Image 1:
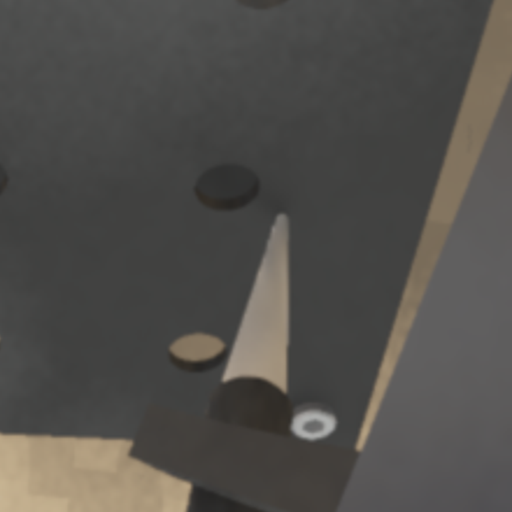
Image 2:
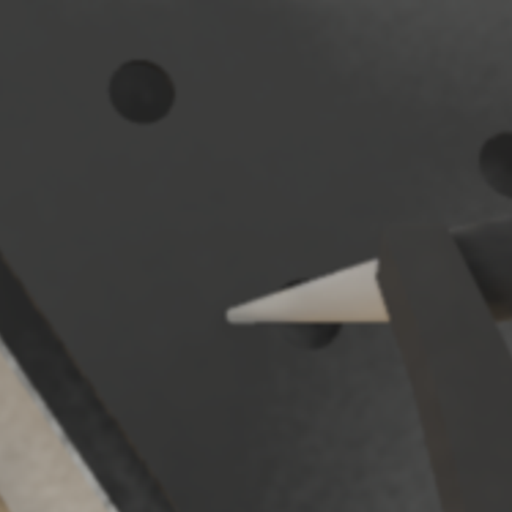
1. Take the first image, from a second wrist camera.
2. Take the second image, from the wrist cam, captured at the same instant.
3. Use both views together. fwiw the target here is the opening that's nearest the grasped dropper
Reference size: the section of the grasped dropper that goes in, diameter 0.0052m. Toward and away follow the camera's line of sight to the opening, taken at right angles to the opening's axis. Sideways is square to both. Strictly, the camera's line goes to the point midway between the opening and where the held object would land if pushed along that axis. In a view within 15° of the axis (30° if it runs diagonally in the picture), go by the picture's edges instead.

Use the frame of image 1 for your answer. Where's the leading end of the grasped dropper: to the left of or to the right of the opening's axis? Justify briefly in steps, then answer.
Leading end at (282, 218), opening at (227, 187)
Gap along the axis ≈ 0.3 mm
Pushed straight in, it lands at (282, 216)
Its miss has a component of 50.2 px to the right
Scale that way ≈ 11.24 px/mm
Offset = 50.2 / 11.24 = 4.5 mm
=> right
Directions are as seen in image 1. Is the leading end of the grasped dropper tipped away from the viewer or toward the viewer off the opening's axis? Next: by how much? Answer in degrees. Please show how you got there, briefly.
Leading end at (282, 218)
20 mm back along its center line: (261, 344)
If it were straight, that would be at (309, 386)
The difference has a component of 38.9 px toward the viewer
At about 7.96 px/mm, that's 38.9 / 7.96 = 4.9 mm
Its rear end leans asin(4.9 / 20) = 14° that way, so its leading end points away from the viewer
=> away, 14°
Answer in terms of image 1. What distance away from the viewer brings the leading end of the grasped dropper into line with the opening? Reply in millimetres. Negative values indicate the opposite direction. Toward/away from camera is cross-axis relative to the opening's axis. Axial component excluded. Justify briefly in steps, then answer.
Image 1: leading end at (282, 218), opening at (227, 187)
Image 2: leading end at (232, 315), opening at (307, 314)
Let g be the gap along the axis, d the offset away from image 1's camera, and s the offset to the right in image 1
s ≈ 4.5 mm
In image 1 it looks 3.5 mm out along the axis: 0.68 g + 0.73 d - 0.02 s = 3.5
In image 2 it looks -2.7 mm across the axis (down is positive): -0.94 d + 0.35 s = -2.7
Solving: g = 0.4 mm, d = 4.5 mm
=> -4.5
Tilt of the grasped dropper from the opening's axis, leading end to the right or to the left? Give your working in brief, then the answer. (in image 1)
Leading end at (282, 218)
20 mm back along its center line: (261, 344)
If it were straight, that would be at (309, 386)
The difference has a component of 41.7 px to the left
At about 12.57 px/mm, that's 41.7 / 12.57 = 3.3 mm
Its rear end leans asin(3.3 / 20) = 9° that way, so its leading end points to the right
=> right
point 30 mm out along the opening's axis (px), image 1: (260, 452)
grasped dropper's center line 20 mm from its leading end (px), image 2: (367, 292)
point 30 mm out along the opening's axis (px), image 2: (416, 254)
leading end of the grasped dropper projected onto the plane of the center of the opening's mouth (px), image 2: (231, 316)
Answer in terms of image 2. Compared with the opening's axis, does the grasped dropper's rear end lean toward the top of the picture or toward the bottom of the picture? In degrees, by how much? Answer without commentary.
down, 10°
